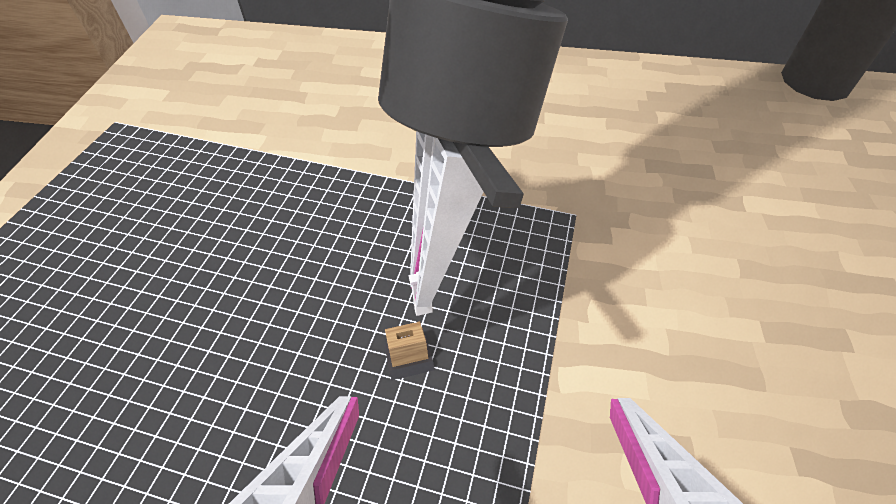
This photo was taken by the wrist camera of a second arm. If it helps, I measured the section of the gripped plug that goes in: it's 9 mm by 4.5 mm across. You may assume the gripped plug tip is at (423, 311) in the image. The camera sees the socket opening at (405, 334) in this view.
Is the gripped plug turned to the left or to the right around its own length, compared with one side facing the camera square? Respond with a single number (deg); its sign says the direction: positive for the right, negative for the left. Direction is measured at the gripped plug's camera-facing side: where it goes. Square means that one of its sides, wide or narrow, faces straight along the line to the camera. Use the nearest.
7
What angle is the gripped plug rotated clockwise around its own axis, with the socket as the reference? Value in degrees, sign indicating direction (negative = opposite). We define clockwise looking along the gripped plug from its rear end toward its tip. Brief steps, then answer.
Across its tip, its midline runs from (415, 312) to (432, 309)
Matched to the socket, that would run from (415, 312) to (432, 309)
So it's rolled about 0°
Answer: 0
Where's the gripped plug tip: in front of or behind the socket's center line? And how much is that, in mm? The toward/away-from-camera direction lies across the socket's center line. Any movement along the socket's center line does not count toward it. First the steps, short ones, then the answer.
Tip at (423, 311), socket at (405, 334)
Gap along the axis ≈ 13.4 mm
Pushed straight in, it lands at (426, 328)
Its miss has a component of 2.0 px away from the viewer
Scale that way ≈ 1.3 px/mm
Offset = 2.0 / 1.3 = 1.5 mm
Answer: 1.5 mm behind
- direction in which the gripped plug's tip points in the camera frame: [0.02, 0.70, 0.72]
